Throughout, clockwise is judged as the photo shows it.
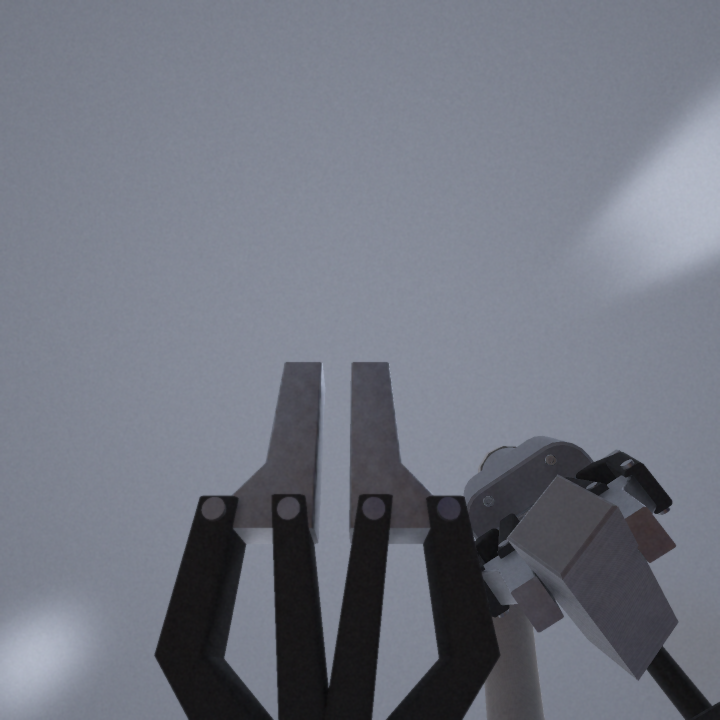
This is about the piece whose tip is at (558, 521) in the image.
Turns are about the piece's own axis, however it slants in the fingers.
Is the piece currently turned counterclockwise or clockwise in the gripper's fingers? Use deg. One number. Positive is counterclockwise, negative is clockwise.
+19.6
